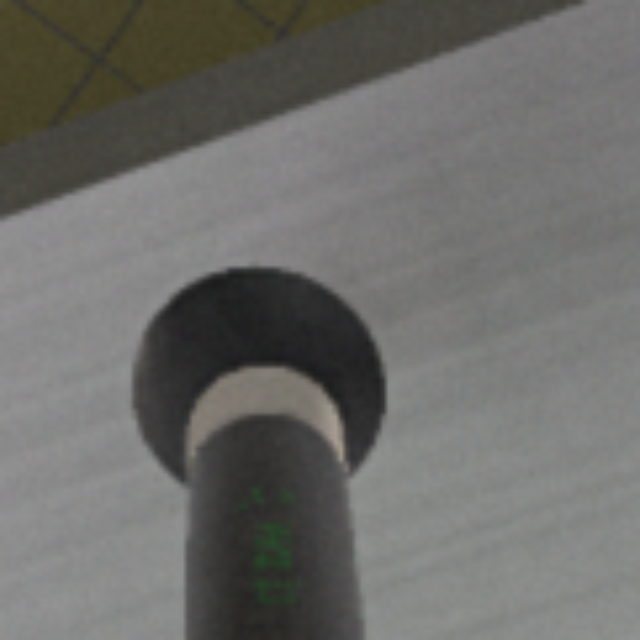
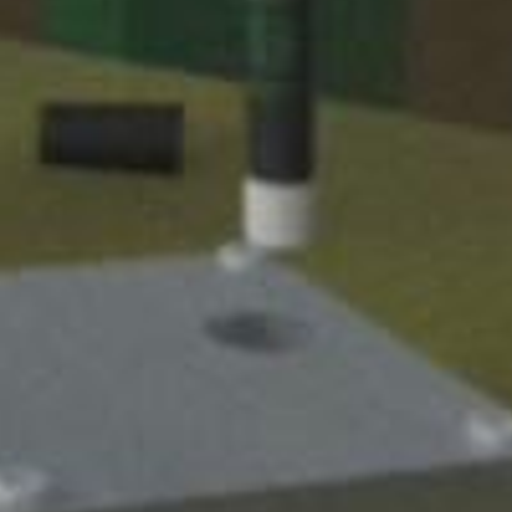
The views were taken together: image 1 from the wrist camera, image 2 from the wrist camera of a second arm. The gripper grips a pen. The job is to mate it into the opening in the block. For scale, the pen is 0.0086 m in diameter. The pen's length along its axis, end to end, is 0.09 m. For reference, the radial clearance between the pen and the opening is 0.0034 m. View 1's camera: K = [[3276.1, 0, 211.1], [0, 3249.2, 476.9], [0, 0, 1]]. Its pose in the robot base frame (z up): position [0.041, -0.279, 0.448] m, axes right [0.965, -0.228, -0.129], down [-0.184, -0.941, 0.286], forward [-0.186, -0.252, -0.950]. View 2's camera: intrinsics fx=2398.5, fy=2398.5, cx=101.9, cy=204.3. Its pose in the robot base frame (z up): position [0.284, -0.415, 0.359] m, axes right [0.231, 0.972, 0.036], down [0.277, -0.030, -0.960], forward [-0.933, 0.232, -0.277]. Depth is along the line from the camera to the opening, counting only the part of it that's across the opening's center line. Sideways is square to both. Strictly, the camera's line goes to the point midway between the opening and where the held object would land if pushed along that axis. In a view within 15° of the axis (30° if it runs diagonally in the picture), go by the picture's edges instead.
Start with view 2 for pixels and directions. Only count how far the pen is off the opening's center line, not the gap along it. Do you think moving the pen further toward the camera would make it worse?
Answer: Yes
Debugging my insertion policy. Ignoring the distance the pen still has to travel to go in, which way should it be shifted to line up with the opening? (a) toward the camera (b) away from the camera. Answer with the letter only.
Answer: b
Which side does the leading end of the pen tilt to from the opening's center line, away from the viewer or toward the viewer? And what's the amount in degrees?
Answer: Away, 7.9 degrees
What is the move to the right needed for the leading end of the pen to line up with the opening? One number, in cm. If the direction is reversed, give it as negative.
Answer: -0.12
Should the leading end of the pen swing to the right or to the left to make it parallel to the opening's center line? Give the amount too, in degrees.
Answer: Left, 2.8 degrees
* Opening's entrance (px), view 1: [258, 390]
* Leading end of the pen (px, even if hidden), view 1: [264, 432]
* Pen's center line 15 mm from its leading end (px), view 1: [269, 528]
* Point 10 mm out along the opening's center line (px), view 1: [237, 435]
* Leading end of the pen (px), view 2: [280, 239]
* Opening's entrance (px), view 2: [265, 332]
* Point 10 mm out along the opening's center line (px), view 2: [269, 257]
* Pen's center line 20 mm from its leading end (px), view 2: [281, 90]
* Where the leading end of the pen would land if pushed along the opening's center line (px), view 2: [274, 337]
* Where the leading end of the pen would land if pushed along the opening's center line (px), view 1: [288, 374]
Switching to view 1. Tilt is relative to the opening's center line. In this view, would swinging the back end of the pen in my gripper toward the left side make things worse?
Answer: No
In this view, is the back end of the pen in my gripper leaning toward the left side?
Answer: No
